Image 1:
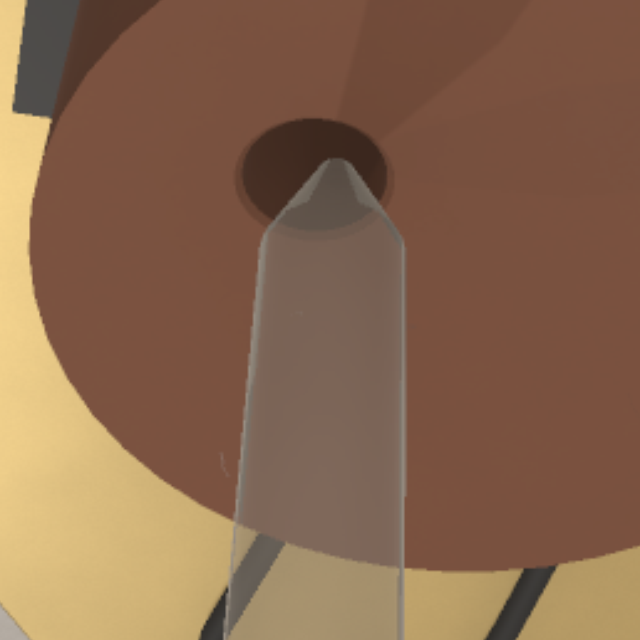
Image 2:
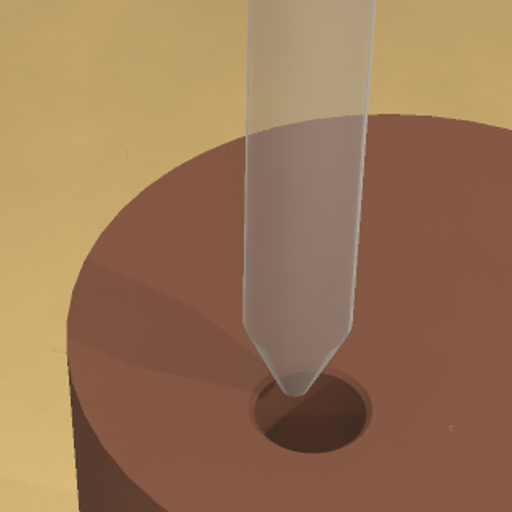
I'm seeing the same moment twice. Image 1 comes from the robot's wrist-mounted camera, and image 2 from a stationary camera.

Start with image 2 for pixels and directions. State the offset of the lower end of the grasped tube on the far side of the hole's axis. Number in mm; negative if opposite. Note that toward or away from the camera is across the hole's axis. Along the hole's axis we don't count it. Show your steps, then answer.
Image 2: leading end at x=294, y=387, hole at x=310, y=407
Image 1: leading end at x=336, y=171, hole at x=314, y=180
Let g be the gap along the axis, d the offset away from image 2's camera, and s the offset to the right in image 2
s ≈ -1.9 mm
In image 2 it looks 2.2 mm out along the axis: 0.69 g + 0.72 d = 2.2
In image 1 it looks 1.9 mm across the axis (right is positive): 1.0 d + 0.08 s = 1.9
Solving: g = 1.0 mm, d = 2.1 mm
Final answer: 2.1
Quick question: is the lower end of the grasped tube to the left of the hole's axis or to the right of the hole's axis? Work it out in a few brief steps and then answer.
Leading end at x=294, y=387, hole at x=310, y=407
Gap along the axis ≈ 1.1 mm
Pushed straight in, it lands at x=294, y=394
Its miss has a component of 16.8 px left
Scale that way ≈ 8.72 px/mm
Offset = 16.8 / 8.72 = 1.9 mm
Final answer: left
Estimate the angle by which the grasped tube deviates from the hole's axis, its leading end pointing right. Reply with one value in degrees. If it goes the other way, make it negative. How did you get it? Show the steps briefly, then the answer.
Leading end at x=294, y=387
30 mm back along its center line: x=303, y=184
If it were straight, that would be at x=303, y=184
The difference has a component of 0.0 px right
At about 9.68 px/mm, that's 0.0 / 9.68 = 0.0 mm
Its tail end leans asin(0.0 / 30) = 0° that way
Final answer: 0
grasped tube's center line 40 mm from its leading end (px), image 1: x=319, y=528
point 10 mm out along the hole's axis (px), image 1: x=309, y=256
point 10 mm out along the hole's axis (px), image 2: x=313, y=345
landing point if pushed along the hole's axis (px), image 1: x=337, y=163
